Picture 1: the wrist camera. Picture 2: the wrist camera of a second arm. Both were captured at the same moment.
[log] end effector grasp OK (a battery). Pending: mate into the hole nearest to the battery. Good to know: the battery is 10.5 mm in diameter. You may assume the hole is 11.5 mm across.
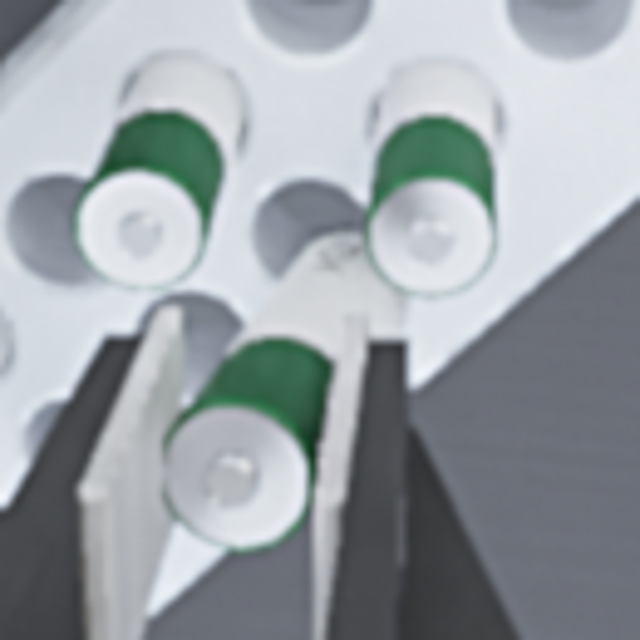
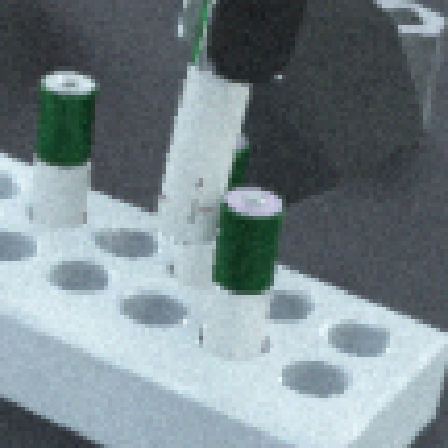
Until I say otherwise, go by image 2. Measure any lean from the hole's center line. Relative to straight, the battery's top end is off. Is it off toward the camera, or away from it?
away

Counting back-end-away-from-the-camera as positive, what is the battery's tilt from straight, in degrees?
9 degrees

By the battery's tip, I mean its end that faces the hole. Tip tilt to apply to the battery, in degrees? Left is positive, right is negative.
-6°

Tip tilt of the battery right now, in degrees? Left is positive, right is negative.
+6°

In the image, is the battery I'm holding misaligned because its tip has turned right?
No

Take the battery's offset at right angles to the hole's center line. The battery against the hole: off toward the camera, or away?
toward the camera

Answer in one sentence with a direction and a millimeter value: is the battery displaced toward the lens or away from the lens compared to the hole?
It is displaced 3.8 mm toward the lens.

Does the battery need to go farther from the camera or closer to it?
Farther from the camera, by 3.8 mm.

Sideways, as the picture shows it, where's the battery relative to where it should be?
Too far right

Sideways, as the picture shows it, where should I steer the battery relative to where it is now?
Further left

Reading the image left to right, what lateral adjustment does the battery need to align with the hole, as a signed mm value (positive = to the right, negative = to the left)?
-3.4 mm
